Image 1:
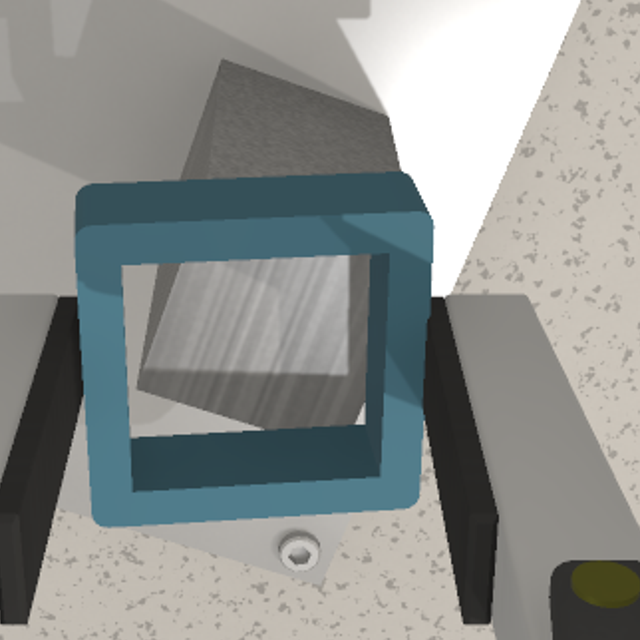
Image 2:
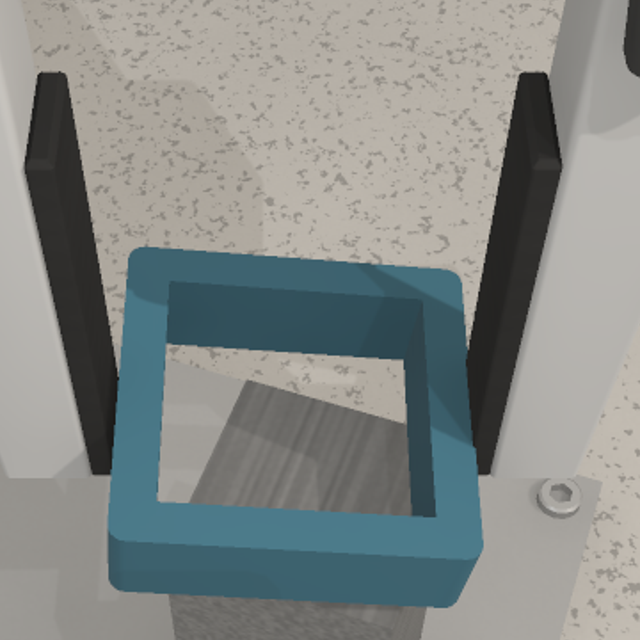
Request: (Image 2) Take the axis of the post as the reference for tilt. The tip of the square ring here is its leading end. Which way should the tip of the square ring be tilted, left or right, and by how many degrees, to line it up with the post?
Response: Right, 6 degrees

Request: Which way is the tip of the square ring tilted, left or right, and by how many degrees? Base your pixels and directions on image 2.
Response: Left, 6 degrees

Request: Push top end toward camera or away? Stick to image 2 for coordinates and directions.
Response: away

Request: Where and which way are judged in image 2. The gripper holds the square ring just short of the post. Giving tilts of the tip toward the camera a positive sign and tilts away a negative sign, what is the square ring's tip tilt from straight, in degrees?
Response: -2°

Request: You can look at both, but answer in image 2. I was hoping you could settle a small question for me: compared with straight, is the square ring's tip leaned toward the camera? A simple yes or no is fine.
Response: No

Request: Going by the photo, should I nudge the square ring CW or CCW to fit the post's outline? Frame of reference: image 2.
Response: Nudge it 20° CW.

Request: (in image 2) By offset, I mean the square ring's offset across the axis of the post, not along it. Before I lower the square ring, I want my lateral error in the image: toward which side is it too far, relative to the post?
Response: The left.

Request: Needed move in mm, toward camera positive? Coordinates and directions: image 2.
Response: 2 mm

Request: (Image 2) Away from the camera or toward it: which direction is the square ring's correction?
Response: Toward the camera.

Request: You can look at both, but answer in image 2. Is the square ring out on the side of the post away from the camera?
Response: Yes
